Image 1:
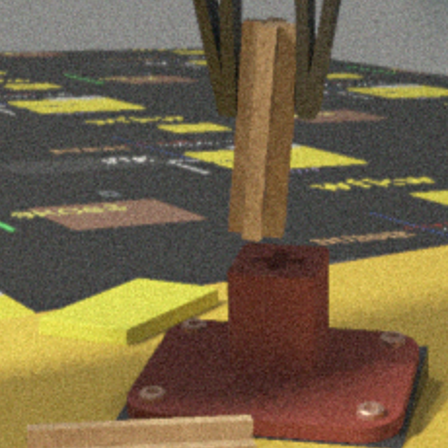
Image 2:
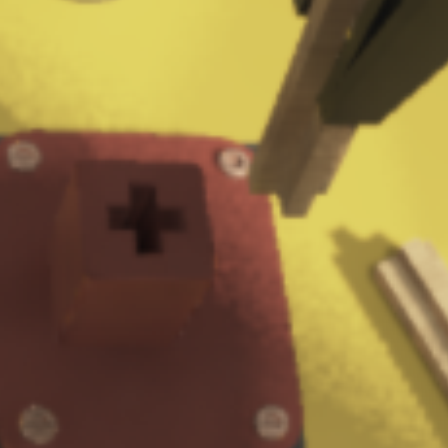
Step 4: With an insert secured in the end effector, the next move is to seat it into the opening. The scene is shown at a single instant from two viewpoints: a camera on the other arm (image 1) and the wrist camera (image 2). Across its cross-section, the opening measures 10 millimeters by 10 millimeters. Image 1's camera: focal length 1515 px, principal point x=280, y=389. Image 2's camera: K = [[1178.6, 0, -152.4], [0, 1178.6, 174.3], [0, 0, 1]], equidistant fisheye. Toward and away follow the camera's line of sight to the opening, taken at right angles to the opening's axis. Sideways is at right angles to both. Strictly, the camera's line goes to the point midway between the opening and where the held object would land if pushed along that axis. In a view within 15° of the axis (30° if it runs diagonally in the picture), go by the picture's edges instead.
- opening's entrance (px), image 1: x=278, y=259
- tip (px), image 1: x=256, y=232
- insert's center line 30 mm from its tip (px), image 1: x=269, y=66
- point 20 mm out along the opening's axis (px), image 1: x=277, y=158
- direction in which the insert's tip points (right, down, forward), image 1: [-0.08, 0.91, 0.41]
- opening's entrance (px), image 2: x=146, y=217
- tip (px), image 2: x=286, y=184
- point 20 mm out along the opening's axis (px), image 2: x=188, y=130
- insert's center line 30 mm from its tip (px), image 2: x=361, y=10
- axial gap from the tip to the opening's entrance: 10.8 mm
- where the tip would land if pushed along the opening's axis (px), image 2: x=258, y=227
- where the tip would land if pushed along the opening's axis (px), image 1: x=257, y=288
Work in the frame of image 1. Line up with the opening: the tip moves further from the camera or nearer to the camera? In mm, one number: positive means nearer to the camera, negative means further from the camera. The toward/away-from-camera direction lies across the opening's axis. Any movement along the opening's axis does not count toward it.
-14.3
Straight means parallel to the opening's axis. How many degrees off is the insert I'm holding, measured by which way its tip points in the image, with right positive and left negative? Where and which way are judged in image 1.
-6°
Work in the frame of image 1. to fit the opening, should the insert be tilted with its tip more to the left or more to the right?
right
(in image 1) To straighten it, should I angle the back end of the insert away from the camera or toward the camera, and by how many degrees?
Toward the camera, 2 degrees
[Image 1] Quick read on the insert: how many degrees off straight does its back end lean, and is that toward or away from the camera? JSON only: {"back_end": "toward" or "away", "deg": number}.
{"back_end": "away", "deg": 2}
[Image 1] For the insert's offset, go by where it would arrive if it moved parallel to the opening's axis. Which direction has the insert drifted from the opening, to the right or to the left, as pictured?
It has drifted to the left.
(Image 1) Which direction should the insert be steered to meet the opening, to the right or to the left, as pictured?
It should be steered to the right.
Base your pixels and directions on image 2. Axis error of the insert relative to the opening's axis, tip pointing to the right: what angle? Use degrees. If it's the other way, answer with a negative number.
5
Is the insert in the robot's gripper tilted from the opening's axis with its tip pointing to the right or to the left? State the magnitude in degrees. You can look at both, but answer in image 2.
right, 5°
